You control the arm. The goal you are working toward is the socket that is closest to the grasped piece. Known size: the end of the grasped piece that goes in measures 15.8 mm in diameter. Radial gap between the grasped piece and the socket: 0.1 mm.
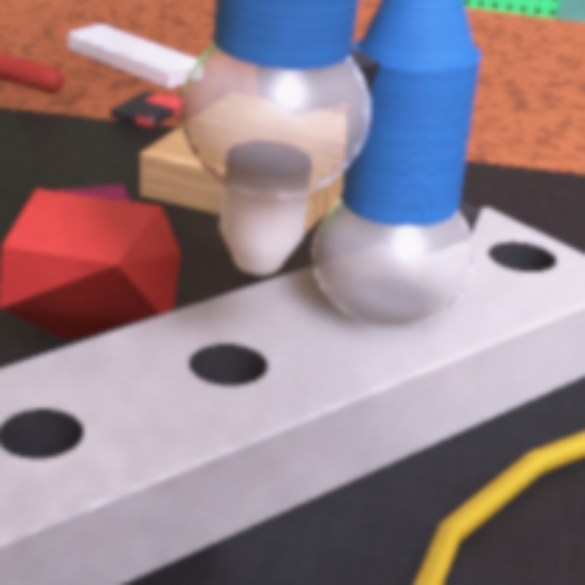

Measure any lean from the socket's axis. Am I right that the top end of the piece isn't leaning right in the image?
No

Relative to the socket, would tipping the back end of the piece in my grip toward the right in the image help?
No

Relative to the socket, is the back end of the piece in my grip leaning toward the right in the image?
Yes

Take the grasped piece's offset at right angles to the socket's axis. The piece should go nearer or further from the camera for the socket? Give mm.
Nearer, 3.2 mm.

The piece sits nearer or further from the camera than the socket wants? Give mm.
Further, 3.2 mm.

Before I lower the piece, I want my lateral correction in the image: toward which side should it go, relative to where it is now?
The left.

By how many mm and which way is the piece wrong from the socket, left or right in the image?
4.8 mm right

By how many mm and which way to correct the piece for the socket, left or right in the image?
4.8 mm left

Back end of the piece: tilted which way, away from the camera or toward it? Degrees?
Toward the camera, 2°

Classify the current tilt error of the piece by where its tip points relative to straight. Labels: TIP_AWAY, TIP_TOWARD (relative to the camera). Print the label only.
TIP_AWAY
